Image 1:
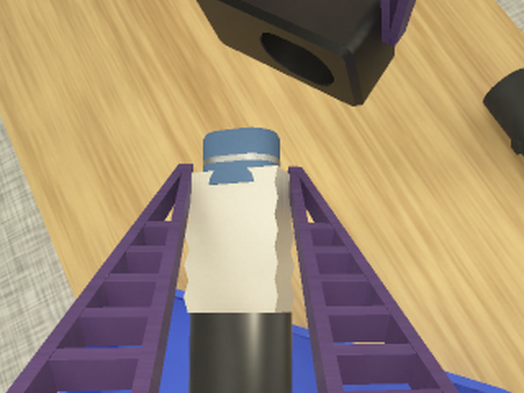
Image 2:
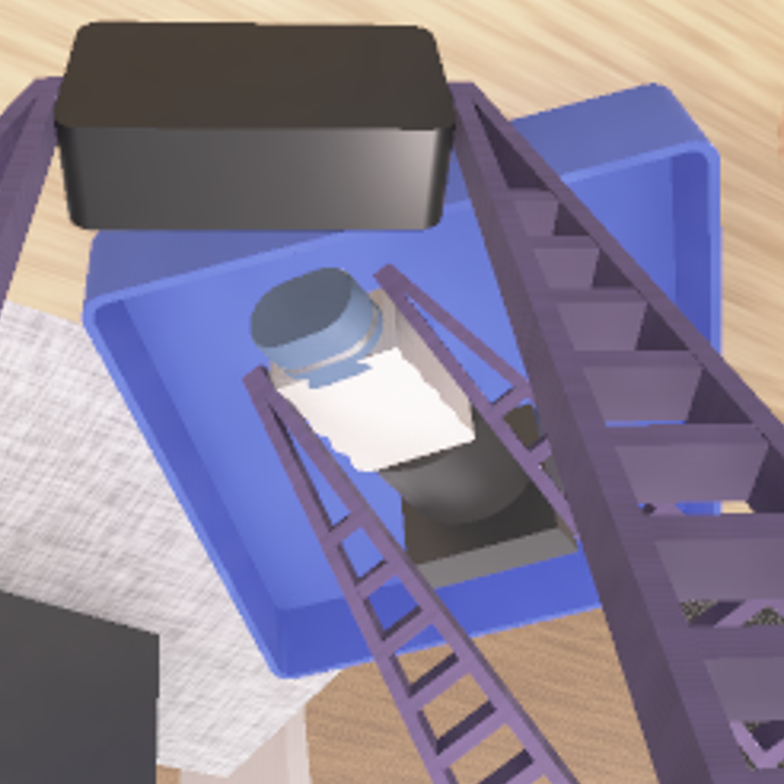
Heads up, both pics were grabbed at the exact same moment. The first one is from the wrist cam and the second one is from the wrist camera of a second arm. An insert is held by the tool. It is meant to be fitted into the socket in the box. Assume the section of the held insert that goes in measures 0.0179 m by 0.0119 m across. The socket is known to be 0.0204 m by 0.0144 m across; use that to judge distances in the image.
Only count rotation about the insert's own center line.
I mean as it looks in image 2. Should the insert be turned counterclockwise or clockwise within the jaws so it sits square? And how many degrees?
23.5° counterclockwise
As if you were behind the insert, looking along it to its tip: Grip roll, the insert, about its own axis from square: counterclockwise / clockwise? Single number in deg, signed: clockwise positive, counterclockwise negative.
-23.5
